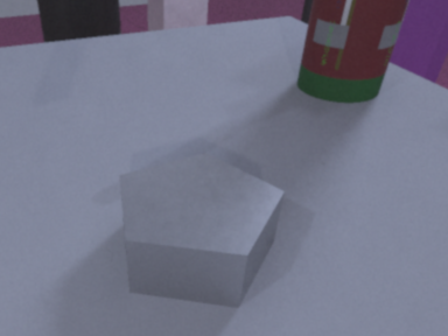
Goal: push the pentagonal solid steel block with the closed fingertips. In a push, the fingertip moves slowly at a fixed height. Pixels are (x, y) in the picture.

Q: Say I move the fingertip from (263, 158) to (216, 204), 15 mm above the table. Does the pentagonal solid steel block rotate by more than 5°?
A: No
